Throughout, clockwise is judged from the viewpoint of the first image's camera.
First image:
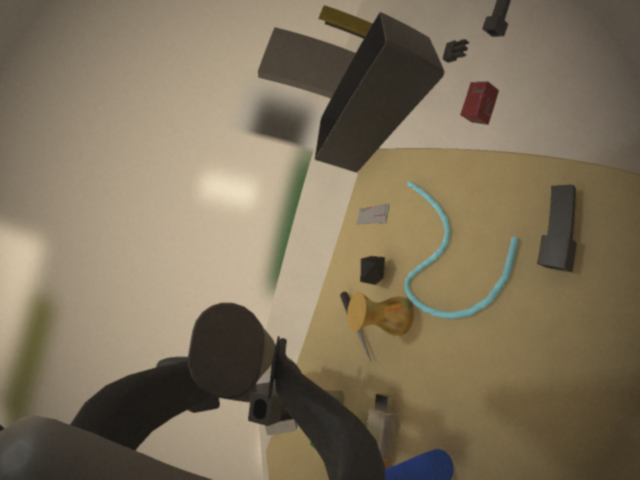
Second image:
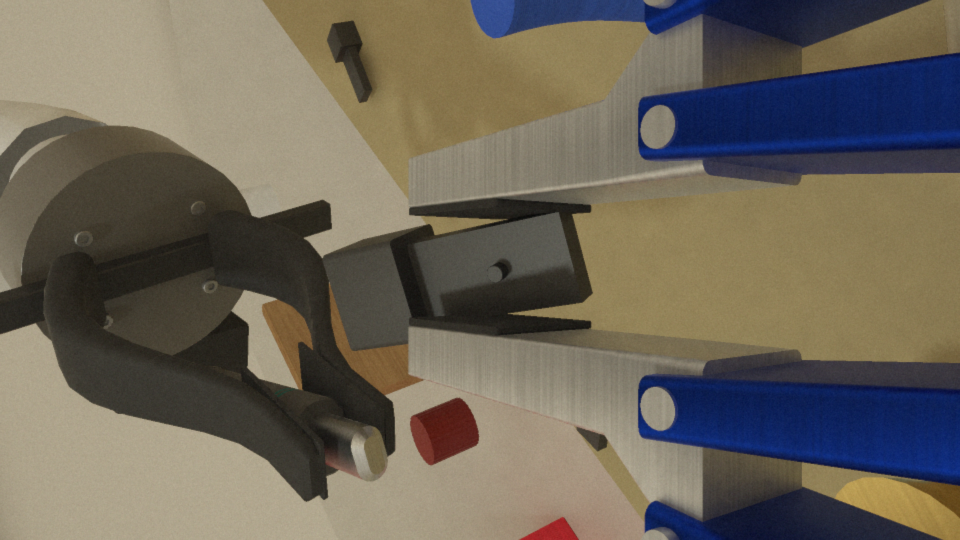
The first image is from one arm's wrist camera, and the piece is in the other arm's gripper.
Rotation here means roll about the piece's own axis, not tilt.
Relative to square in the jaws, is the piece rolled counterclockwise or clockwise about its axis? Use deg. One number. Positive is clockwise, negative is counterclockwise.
16
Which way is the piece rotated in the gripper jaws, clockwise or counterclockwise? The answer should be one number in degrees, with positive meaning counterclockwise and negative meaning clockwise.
-16
